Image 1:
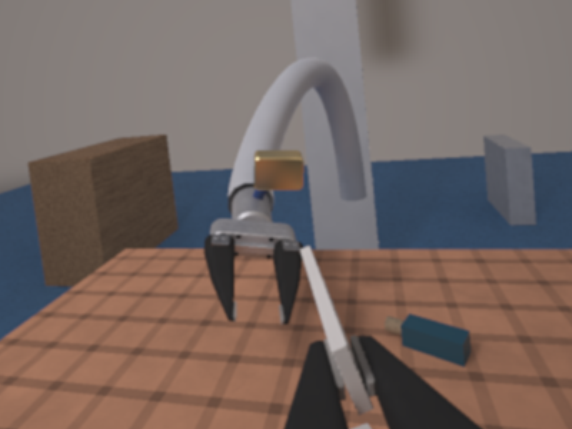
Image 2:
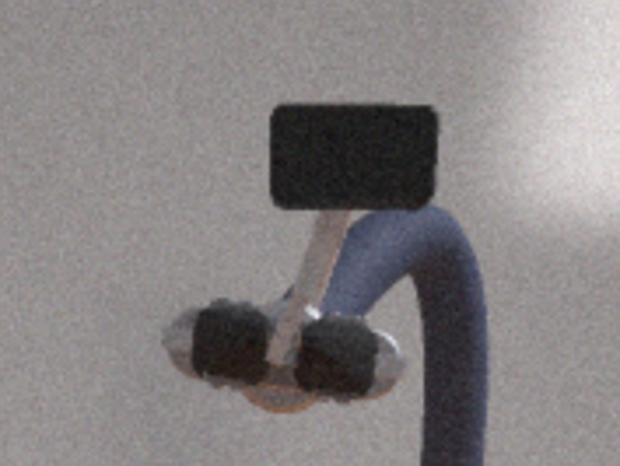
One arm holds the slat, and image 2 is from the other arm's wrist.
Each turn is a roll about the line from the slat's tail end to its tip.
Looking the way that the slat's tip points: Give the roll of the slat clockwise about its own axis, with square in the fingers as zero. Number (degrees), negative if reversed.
-16.9

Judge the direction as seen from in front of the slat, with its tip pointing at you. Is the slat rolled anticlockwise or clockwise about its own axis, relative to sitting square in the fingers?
Clockwise

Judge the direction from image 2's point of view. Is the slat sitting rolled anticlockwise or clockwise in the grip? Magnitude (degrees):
Clockwise, 16.9 deg

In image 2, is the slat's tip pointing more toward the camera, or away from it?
Toward

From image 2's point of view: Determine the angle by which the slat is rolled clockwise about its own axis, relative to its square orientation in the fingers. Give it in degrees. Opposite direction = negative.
16.9
